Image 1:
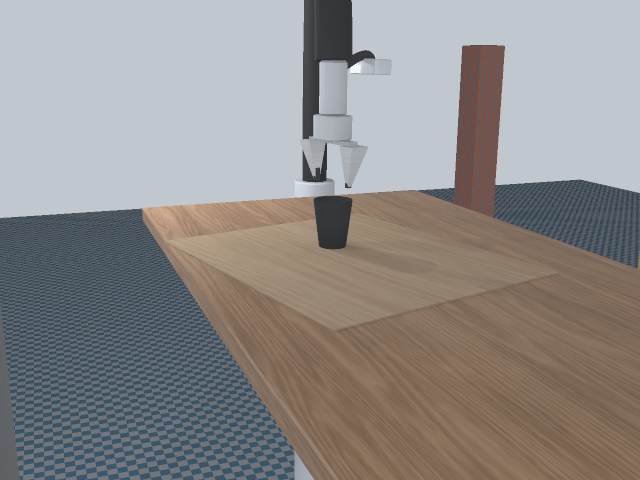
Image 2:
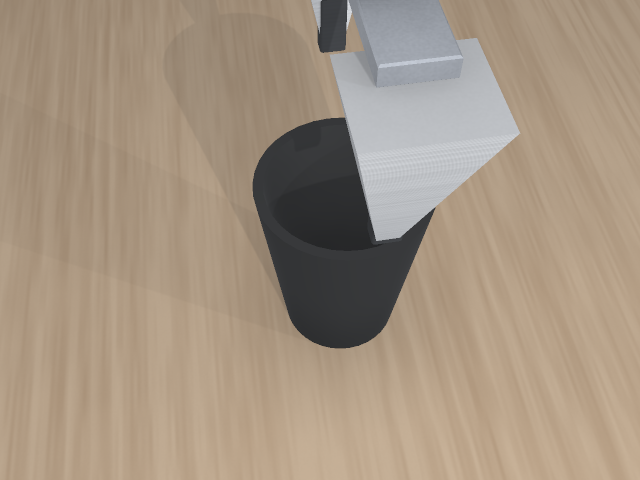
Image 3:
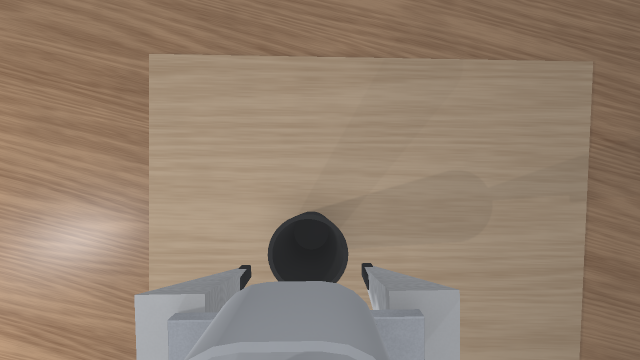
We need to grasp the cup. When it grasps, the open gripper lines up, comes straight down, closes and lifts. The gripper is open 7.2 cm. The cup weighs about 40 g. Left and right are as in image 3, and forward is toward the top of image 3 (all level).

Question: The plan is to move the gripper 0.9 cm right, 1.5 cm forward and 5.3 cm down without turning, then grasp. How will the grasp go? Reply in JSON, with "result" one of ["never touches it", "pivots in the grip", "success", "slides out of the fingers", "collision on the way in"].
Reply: {"result": "collision on the way in"}

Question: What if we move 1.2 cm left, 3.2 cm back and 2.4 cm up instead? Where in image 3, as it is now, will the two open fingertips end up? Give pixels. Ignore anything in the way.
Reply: (217, 345) and (346, 343)

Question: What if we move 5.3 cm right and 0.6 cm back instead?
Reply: (331, 280) and (441, 278)

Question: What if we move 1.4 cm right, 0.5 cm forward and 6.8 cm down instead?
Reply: (286, 236) and (364, 235)
